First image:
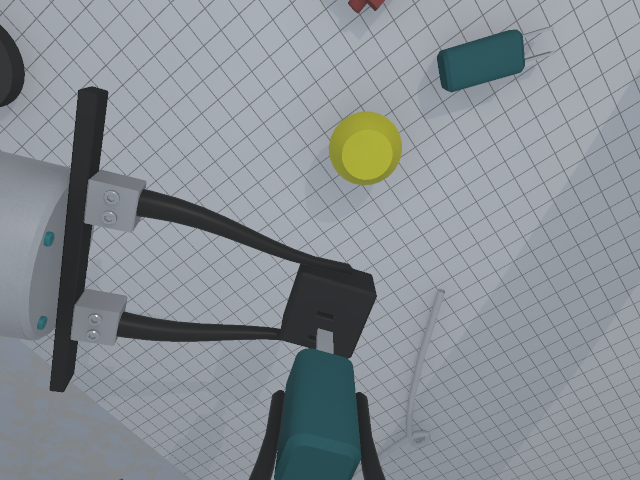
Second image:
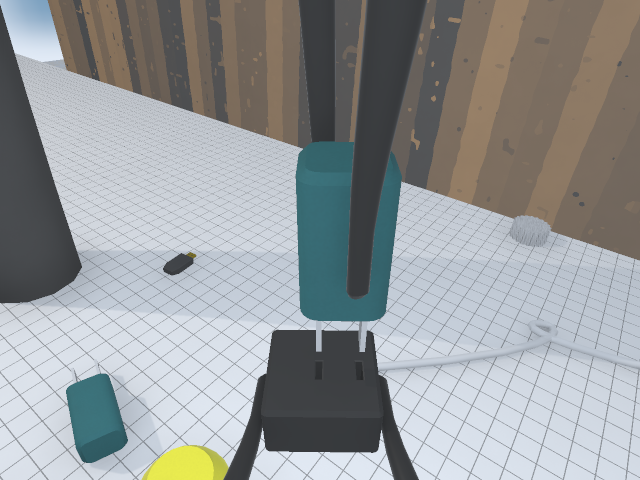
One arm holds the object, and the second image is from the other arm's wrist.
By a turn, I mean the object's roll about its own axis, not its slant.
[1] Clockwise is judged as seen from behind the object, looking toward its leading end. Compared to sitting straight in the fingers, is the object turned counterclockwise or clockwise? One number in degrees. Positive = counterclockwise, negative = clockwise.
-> -16.6
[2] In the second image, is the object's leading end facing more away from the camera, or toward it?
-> away
